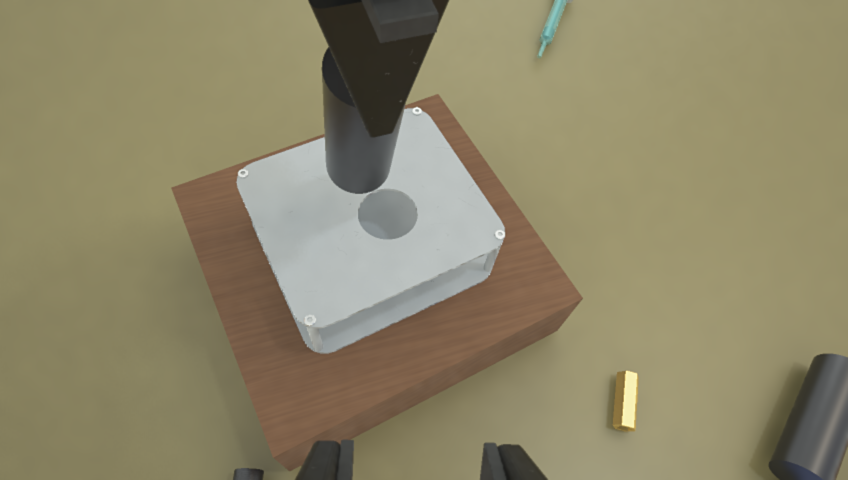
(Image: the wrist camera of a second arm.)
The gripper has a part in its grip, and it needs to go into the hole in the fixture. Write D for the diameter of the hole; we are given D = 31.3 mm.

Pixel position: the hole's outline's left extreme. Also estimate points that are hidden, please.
(357, 214)

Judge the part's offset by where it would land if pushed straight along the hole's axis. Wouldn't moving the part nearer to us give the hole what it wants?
Yes

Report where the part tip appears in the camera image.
(358, 163)

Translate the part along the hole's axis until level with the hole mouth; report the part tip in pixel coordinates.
(360, 200)

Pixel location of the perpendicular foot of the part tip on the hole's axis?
(388, 177)

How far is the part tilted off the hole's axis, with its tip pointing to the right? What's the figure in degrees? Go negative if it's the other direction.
-4

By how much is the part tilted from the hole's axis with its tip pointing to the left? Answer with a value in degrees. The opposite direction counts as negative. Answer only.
4

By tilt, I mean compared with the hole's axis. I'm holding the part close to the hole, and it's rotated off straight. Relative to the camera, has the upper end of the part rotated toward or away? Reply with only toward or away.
toward

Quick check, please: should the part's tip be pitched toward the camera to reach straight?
Yes

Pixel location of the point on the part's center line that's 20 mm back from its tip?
(360, 145)

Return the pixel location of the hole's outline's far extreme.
(386, 188)

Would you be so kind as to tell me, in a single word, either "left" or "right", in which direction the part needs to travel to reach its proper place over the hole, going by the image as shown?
right

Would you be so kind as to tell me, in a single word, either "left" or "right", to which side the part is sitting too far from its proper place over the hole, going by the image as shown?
left

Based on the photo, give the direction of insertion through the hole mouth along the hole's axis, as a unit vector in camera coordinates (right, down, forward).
[-0.06, 0.49, 0.87]

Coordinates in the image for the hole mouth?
(387, 213)

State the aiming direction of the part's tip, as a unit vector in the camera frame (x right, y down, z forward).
[-0.15, 0.27, 0.95]

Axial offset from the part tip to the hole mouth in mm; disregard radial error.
31.9 mm
